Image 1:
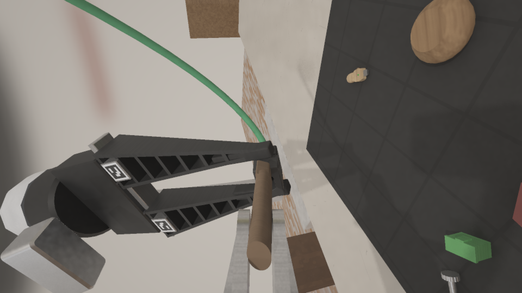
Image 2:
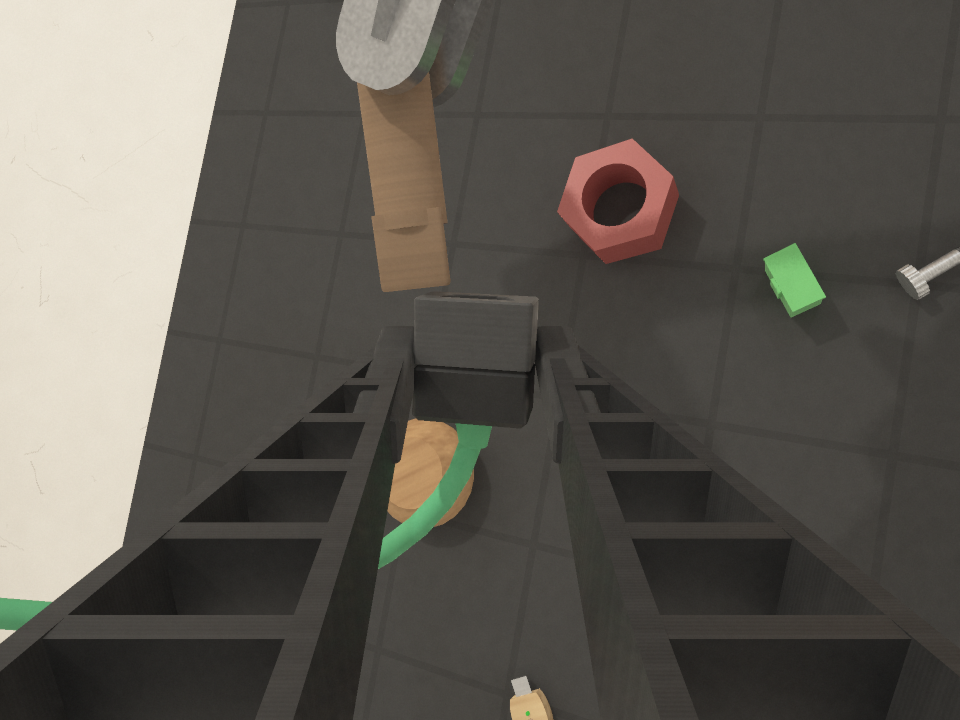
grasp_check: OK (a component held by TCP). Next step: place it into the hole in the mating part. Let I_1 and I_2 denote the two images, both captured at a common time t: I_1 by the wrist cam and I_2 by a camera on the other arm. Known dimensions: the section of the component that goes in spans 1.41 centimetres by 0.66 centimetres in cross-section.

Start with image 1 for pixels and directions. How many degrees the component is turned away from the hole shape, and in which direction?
3.5° clockwise
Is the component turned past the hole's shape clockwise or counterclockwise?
clockwise
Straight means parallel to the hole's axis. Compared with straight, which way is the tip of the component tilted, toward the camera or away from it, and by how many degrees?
Away from the camera, 9.0°
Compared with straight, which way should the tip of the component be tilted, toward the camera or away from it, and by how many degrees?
Toward the camera, 9.0°
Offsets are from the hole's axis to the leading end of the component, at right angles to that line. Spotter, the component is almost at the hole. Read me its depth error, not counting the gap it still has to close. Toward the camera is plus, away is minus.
+11.5 mm
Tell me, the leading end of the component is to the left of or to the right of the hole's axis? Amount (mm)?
2.5 mm left
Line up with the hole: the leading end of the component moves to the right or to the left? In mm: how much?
2.5 mm right
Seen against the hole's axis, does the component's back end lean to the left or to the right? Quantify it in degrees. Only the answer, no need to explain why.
1.6° left
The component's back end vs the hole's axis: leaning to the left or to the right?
Left
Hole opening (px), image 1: (269, 183)
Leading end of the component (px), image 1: (264, 170)
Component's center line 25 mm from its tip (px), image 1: (263, 196)
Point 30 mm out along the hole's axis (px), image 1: (269, 225)
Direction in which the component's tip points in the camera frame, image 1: [0.05, -0.42, 0.91]
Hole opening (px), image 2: (478, 296)
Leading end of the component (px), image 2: (420, 287)
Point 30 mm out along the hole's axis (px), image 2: (485, 137)
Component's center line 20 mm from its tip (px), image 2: (406, 184)
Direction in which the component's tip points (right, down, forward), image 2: [0.12, 0.98, 0.15]
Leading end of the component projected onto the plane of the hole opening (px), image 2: (420, 293)
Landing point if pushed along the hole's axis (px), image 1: (264, 168)
